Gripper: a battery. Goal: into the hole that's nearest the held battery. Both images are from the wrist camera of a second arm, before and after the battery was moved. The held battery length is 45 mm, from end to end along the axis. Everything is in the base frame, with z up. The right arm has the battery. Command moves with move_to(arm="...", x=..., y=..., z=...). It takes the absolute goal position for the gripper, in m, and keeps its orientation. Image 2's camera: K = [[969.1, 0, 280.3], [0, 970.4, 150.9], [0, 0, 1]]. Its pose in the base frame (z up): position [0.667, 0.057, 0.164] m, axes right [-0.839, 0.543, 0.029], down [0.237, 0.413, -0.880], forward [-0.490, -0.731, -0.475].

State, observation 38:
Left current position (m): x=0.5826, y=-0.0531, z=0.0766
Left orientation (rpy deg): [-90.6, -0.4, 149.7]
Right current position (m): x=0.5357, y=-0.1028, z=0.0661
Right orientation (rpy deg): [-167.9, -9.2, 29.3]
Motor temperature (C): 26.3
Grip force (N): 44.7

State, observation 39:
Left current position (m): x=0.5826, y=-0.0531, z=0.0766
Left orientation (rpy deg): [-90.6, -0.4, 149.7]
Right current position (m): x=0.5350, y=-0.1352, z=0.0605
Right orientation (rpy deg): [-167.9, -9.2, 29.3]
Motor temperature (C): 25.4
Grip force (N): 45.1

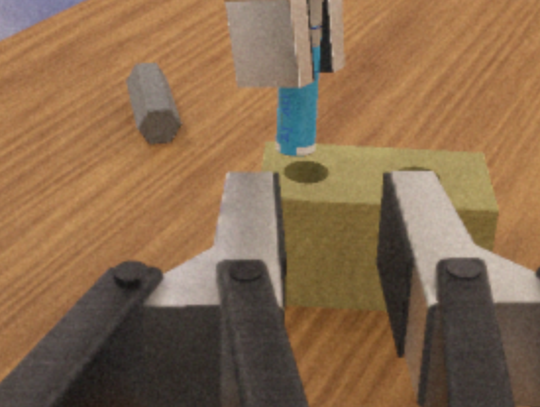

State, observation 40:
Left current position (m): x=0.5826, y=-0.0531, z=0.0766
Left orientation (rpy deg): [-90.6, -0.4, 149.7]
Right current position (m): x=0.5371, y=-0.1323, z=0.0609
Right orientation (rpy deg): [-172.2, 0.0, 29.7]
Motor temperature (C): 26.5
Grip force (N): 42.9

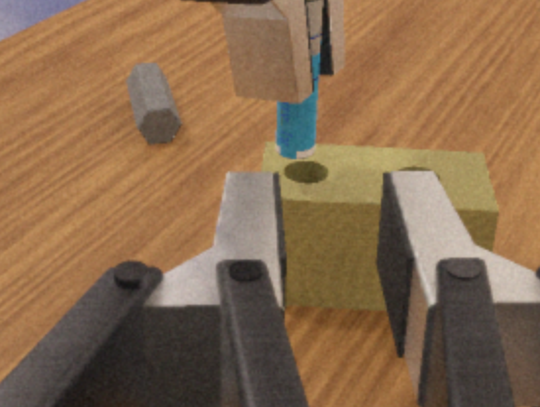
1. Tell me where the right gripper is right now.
x=0.5371, y=-0.1323, z=0.0609

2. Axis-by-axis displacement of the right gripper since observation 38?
x=0.0014, y=-0.0295, z=-0.0052

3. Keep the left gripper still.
move_to(arm="left", x=0.5826, y=-0.0531, z=0.0766)
